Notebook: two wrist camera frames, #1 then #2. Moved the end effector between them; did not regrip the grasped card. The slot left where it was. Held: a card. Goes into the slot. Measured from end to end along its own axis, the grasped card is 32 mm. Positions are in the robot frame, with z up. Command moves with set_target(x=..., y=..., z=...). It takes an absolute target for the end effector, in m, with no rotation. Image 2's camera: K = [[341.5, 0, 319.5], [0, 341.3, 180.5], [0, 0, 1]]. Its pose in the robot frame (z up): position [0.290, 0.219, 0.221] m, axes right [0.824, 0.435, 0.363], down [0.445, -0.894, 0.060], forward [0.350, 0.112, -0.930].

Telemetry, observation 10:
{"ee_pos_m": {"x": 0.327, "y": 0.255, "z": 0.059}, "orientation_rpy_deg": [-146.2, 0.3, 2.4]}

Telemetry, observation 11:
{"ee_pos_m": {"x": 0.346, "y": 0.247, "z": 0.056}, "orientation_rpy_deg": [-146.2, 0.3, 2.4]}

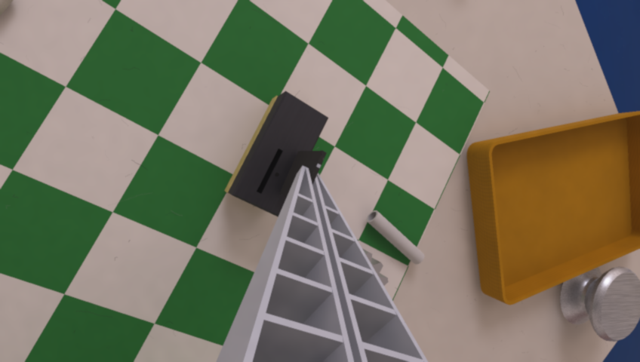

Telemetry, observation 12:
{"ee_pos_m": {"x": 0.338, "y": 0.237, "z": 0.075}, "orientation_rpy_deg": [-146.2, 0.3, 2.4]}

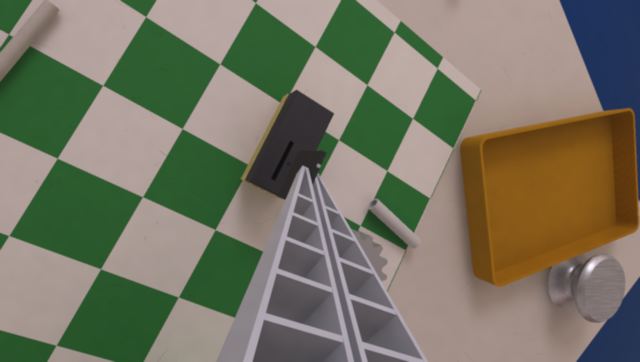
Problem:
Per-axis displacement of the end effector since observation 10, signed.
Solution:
{"x": 0.011, "y": -0.018, "z": 0.016}
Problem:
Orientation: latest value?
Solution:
[-146.2, 0.3, 2.4]
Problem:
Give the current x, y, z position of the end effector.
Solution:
{"x": 0.338, "y": 0.237, "z": 0.075}
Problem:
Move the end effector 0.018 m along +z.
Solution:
set_target(x=0.338, y=0.237, z=0.093)
